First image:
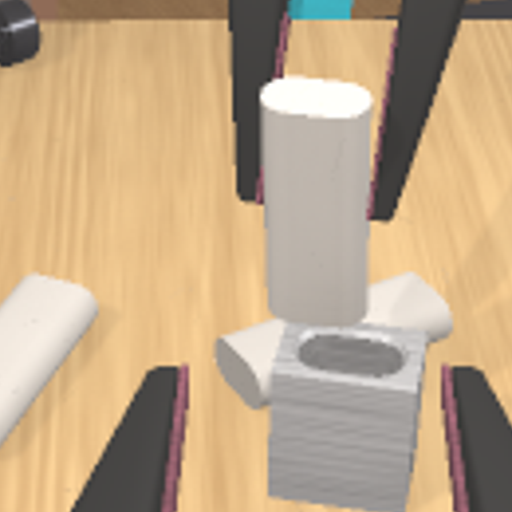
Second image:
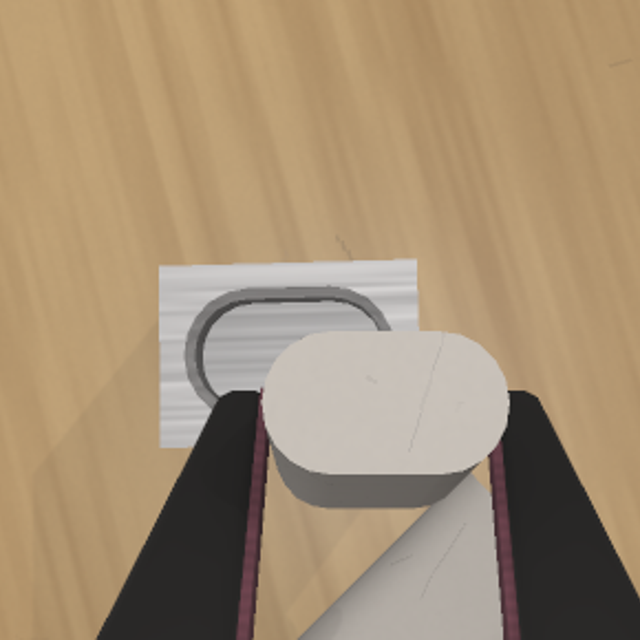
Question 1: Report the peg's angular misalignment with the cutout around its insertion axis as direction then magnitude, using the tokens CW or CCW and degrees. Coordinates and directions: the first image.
CW 2

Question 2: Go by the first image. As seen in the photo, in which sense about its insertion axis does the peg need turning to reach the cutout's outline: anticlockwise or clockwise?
anticlockwise

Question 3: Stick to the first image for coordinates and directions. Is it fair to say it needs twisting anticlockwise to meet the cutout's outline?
Yes

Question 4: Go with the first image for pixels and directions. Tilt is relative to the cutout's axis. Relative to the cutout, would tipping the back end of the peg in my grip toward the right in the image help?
Yes

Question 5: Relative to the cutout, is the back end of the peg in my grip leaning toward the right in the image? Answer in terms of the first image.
No

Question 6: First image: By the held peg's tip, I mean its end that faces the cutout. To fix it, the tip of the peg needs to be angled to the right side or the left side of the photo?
It needs to be angled to the left side.

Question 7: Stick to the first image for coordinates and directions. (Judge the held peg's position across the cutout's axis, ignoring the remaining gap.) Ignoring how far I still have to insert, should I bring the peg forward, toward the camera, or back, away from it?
I should bring it forward.

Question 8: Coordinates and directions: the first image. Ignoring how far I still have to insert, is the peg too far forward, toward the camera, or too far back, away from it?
It's too far back.

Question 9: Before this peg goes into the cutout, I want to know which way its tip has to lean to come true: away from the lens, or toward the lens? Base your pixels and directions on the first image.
Toward the lens

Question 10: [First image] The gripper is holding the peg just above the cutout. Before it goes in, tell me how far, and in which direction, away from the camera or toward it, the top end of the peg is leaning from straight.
5 degrees, toward the camera

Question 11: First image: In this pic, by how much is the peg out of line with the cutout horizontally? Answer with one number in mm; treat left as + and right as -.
+6.6 mm

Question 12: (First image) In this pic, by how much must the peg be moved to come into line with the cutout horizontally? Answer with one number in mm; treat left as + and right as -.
-6.6 mm
